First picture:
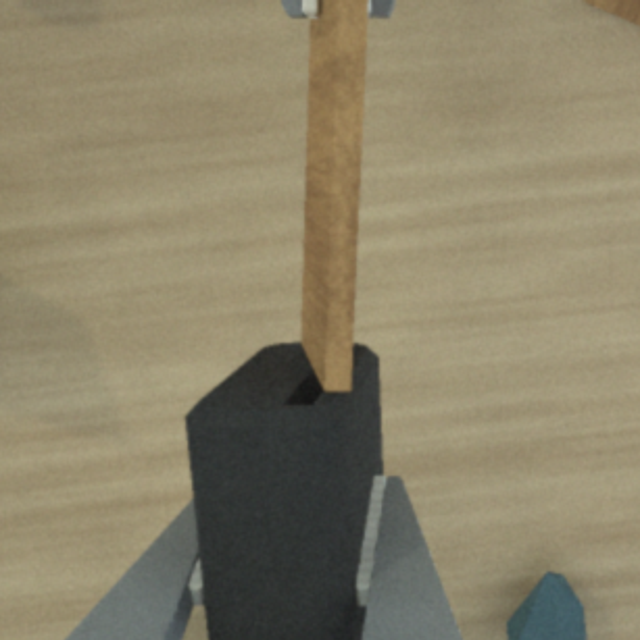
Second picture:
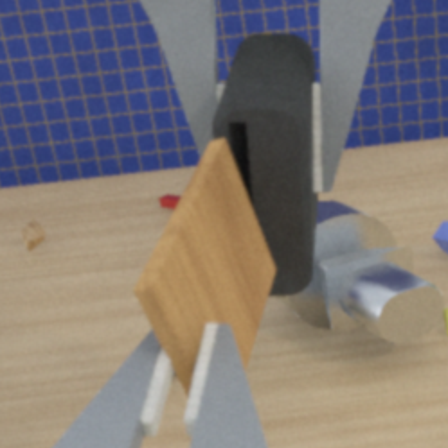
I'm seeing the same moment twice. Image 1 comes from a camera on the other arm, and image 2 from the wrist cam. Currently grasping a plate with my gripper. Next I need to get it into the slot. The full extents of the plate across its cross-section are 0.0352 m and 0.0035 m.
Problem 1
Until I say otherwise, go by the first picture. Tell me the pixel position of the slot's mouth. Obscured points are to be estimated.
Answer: [320, 375]

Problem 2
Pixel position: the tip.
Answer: [323, 365]

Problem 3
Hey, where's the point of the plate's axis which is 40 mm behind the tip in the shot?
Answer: [333, 75]

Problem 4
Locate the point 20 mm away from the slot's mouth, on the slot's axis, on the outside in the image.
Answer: [312, 234]

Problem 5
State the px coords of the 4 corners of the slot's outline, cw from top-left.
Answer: [326, 352], [351, 352], [313, 404], [282, 404]

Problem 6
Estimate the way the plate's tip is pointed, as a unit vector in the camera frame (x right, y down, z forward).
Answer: [-0.09, 0.95, 0.31]

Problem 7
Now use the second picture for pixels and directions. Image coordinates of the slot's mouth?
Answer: [243, 195]

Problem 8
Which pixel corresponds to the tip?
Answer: [244, 208]

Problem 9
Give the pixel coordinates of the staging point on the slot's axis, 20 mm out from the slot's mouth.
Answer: [233, 238]

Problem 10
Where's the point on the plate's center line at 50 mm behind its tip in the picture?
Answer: [193, 340]

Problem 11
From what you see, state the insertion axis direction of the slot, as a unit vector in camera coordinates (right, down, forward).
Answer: [0.00, -0.58, 0.81]

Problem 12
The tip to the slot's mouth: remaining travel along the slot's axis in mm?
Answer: 0.9 mm

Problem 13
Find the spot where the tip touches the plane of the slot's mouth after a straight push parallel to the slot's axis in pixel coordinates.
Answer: [245, 206]

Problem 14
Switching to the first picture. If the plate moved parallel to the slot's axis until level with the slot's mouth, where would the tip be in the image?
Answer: [323, 371]

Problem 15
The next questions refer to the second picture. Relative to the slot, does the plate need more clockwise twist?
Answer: Yes.

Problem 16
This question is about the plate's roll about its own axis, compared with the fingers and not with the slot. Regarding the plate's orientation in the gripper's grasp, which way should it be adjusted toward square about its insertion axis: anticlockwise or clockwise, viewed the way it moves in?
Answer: Clockwise

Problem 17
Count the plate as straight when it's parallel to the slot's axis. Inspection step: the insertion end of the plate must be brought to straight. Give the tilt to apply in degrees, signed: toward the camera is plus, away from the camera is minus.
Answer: -2°

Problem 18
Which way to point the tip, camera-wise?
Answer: Away from the camera.

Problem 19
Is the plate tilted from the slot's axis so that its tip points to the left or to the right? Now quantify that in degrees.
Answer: right, 5°

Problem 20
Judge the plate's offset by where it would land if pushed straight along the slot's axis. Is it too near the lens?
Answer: No

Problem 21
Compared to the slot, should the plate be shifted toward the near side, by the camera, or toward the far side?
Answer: Toward the near side, 2.8 mm.
